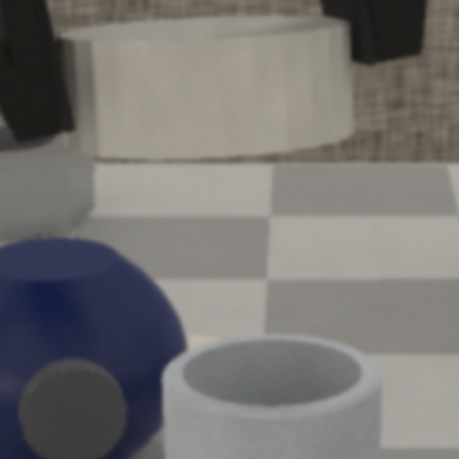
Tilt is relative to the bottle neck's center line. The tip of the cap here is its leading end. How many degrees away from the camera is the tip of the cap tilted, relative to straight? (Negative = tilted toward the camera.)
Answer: -8°
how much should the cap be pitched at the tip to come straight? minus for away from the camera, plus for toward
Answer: -8°
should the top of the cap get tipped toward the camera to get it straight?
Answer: yes
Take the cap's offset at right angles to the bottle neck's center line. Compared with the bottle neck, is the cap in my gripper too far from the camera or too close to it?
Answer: It's too close to the camera.
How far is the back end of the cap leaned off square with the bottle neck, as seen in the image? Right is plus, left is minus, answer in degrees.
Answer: -2°
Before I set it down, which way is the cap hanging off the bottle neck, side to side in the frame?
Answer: Left
